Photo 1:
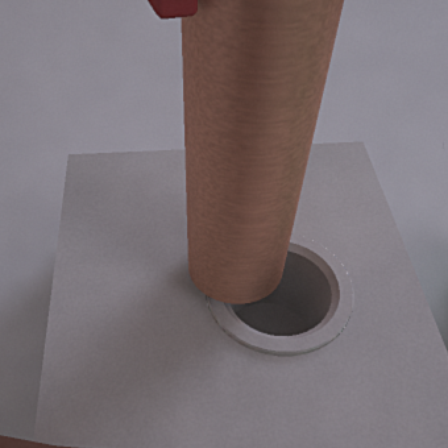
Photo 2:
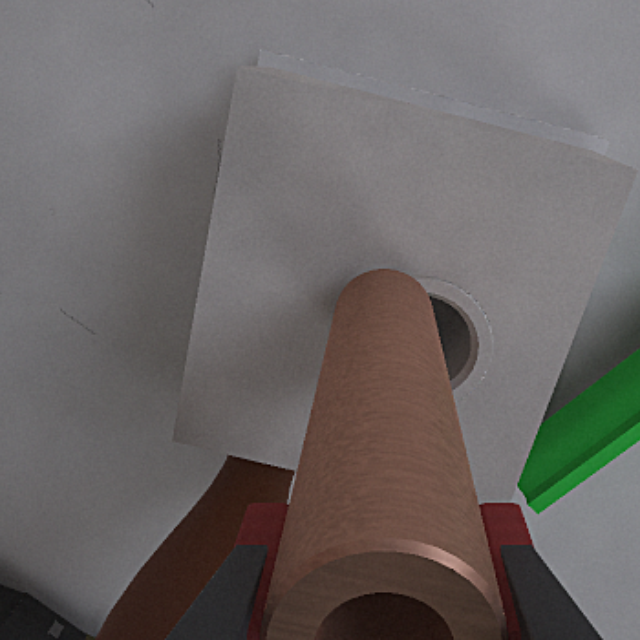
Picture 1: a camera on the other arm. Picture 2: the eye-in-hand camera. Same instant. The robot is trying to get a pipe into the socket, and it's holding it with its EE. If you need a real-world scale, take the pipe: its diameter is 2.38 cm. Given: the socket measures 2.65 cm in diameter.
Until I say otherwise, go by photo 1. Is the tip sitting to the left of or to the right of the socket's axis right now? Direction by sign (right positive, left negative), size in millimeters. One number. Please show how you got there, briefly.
Tip at [235, 266], socket at [279, 286]
Gap along the axis ≈ 0.9 mm
Pushed straight in, it lands at [235, 268]
Its miss has a component of 46.7 px left
Scale that way ≈ 3.99 px/mm
Offset = 46.7 / 3.99 = 11.7 mm
=> -11.7

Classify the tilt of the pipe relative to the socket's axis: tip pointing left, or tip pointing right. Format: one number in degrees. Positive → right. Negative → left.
0

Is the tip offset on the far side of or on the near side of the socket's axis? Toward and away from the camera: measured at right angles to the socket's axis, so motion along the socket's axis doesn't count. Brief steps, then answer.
Photo 1: tip at [235, 266], socket at [279, 286]
Photo 2: tip at [383, 315], socket at [418, 347]
Let g be the gap along the axis, d the offset away from photo 1's camera, and s the offset to the right in photo 1
s ≈ -11.7 mm
In photo 1 it looks 2.6 mm out along the axis: 0.59 g + 0.8 d + 0.07 s = 2.6
In photo 2 it looks -7.6 mm out along the axis: 0.5 g - 0.73 d + 0.46 s = -7.6
Solving: g = 0.9 mm, d = 3.6 mm
=> Far side
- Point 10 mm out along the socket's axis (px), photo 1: [285, 261]
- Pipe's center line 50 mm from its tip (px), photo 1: [255, 62]
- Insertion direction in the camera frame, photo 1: [-0.02, 0.53, 0.85]
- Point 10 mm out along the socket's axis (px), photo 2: [419, 370]
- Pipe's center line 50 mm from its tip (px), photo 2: [383, 453]
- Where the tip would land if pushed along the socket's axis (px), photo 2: [384, 314]

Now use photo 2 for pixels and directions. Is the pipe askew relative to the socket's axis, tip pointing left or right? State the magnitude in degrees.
Left, 2°

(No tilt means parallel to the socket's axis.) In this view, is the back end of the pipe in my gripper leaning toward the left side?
No
